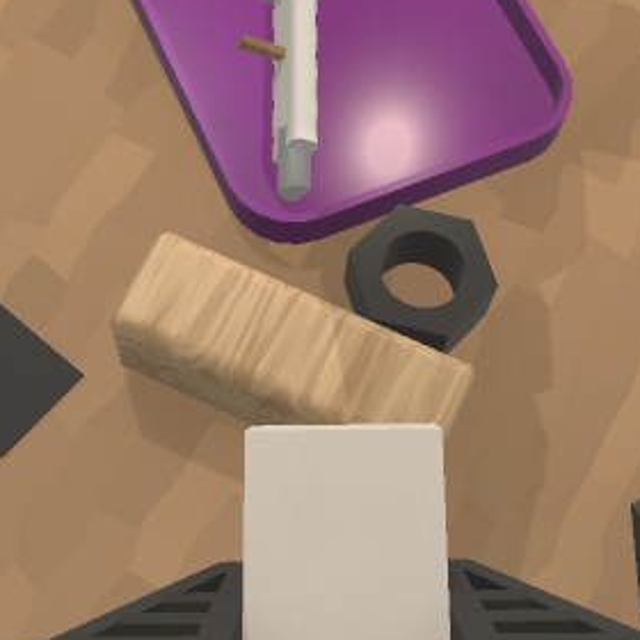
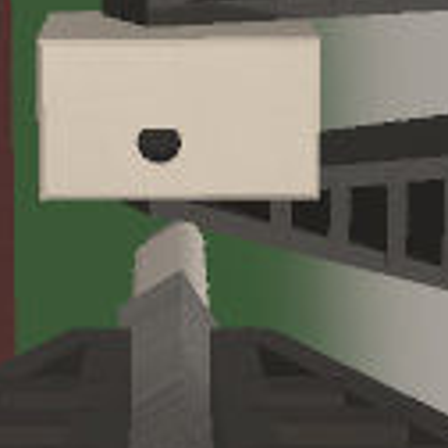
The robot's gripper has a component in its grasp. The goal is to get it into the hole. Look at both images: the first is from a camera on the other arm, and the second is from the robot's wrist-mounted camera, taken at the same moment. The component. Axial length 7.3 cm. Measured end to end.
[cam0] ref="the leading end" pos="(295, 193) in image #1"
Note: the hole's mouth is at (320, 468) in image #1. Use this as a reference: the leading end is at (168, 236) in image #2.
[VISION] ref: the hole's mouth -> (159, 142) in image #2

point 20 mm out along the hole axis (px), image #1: (318, 316)
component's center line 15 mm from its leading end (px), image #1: (294, 92)
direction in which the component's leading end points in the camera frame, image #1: [0.01, 0.96, -0.28]
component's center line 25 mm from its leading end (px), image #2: (169, 302)
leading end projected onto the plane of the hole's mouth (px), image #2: (168, 165)
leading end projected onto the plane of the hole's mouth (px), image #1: (295, 466)

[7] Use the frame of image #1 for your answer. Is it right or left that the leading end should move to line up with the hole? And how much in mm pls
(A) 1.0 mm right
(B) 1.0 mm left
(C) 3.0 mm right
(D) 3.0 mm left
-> C

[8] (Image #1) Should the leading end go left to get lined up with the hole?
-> no

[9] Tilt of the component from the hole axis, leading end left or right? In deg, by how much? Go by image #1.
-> 0 degrees

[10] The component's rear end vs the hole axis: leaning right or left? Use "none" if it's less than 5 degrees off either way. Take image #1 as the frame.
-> none

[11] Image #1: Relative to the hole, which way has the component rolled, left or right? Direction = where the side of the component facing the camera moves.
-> right

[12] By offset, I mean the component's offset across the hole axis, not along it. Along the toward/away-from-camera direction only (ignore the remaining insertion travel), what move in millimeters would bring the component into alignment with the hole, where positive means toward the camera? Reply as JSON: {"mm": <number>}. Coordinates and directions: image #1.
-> {"mm": -1.0}

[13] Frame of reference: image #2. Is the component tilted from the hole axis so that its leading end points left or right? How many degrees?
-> 0 degrees
